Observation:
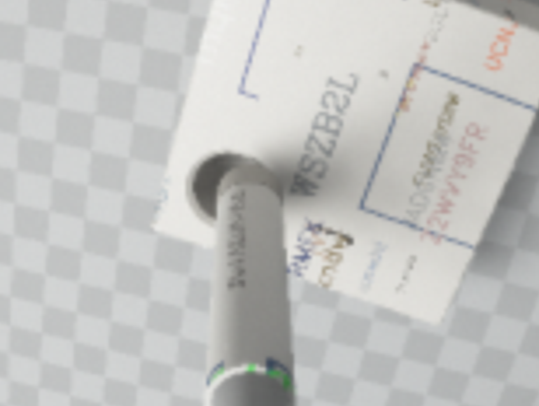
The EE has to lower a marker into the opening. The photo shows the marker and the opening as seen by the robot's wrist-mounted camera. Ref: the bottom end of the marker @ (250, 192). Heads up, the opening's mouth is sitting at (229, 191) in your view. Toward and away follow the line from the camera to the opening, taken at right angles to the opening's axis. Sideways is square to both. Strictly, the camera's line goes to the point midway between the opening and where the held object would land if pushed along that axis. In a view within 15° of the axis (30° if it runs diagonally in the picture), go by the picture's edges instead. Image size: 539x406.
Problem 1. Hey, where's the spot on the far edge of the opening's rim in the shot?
(216, 223)

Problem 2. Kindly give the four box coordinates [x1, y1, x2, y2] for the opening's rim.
[191, 155, 268, 227]

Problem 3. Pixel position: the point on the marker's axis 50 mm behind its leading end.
(250, 298)

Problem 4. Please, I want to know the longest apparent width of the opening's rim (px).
79 px

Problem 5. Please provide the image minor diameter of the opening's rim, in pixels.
70 px

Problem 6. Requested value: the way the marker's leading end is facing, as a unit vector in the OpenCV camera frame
[0.01, -0.53, 0.85]

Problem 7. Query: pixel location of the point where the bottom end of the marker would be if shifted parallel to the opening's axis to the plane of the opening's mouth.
(252, 186)

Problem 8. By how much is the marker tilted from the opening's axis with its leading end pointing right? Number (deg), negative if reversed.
-9

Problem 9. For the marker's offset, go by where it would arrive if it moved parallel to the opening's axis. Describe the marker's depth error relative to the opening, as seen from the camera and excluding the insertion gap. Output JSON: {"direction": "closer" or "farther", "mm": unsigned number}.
{"direction": "closer", "mm": 4}

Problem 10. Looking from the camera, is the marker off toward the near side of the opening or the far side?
Near side
